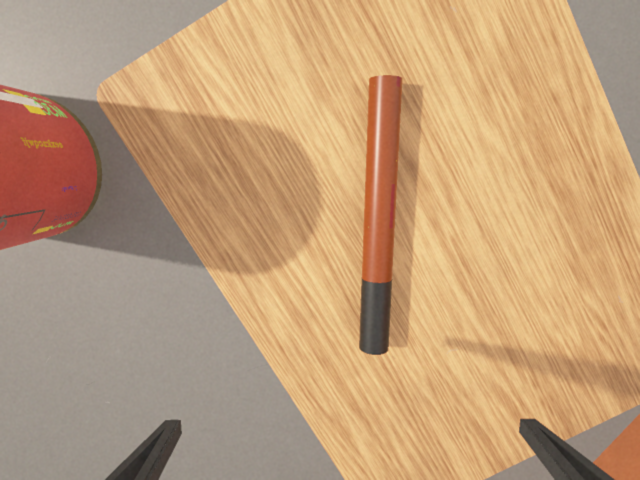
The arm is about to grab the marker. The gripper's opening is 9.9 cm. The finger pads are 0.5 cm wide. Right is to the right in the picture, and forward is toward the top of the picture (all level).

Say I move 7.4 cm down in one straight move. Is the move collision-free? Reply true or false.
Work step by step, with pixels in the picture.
Path of the gripper's tip: (350, 425) to (337, 323)
Height above the table: 10.5 cm to 3.1 cm
Nothing is in the way.
Answer: true

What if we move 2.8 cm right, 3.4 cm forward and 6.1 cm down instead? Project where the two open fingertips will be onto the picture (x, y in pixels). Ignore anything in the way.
(290, 261) and (520, 261)

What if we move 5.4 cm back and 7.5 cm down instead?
(239, 422) and (433, 422)

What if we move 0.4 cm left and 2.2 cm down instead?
(193, 384) and (476, 383)
